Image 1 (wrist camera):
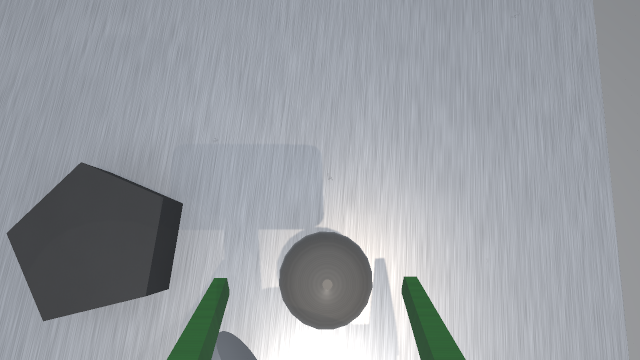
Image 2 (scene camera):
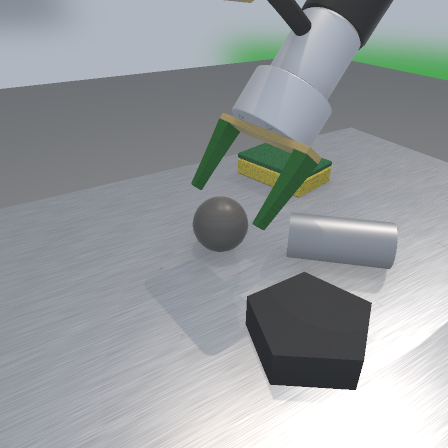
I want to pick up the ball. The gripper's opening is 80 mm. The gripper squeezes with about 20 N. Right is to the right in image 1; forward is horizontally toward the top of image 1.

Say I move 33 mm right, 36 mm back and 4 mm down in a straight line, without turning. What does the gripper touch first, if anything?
Nothing
